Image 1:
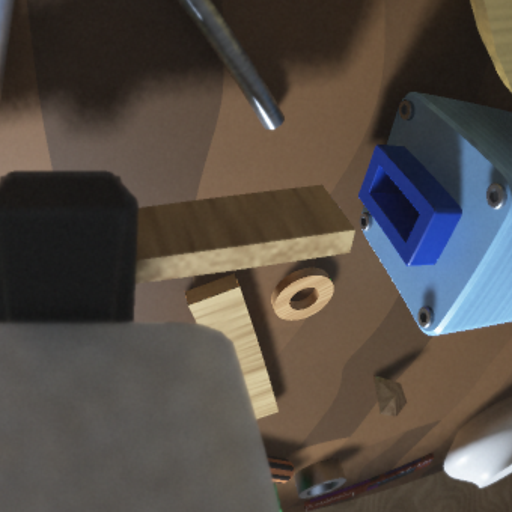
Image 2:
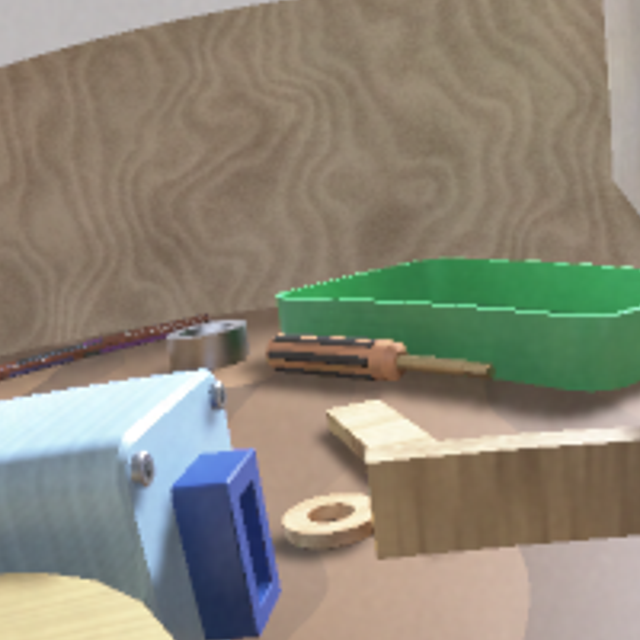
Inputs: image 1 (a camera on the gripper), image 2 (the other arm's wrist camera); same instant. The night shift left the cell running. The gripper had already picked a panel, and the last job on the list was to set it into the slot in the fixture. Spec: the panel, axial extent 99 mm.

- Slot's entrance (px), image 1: (392, 202)
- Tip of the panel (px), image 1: (336, 217)
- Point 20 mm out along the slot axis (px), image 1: (327, 201)
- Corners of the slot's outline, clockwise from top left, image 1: (379, 165), (419, 213), (405, 241), (369, 192)
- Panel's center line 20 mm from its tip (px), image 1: (254, 228)
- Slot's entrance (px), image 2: (256, 542)
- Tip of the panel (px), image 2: (370, 504)
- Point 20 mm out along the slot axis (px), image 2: (372, 535)
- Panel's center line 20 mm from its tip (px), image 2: (493, 492)
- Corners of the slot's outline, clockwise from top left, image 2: (252, 479), (272, 582), (261, 605), (239, 498)
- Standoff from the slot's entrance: 20 mm
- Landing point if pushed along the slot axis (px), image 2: (251, 513)
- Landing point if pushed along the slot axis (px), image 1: (402, 217)

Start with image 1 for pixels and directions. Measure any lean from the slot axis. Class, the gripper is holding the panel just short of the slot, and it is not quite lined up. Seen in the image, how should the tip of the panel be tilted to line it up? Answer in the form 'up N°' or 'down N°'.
down 6°

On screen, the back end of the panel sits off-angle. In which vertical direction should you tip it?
Up

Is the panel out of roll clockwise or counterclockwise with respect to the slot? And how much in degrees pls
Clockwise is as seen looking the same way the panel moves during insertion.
3° counterclockwise

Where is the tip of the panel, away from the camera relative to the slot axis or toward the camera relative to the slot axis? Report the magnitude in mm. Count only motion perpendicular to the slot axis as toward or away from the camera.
4 mm toward

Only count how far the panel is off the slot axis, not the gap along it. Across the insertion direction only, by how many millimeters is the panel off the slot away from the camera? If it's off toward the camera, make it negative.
-4 mm

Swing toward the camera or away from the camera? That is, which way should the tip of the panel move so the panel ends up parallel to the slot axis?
Away
